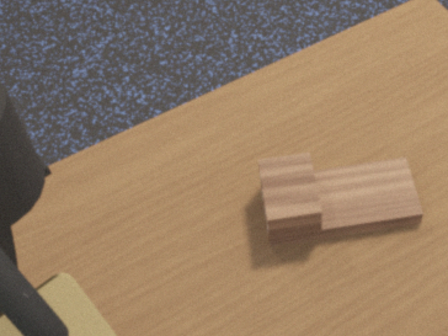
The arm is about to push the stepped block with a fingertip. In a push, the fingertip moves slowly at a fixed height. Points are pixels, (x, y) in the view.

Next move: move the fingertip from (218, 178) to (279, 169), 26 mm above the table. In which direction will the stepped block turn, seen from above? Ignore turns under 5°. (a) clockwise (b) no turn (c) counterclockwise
a
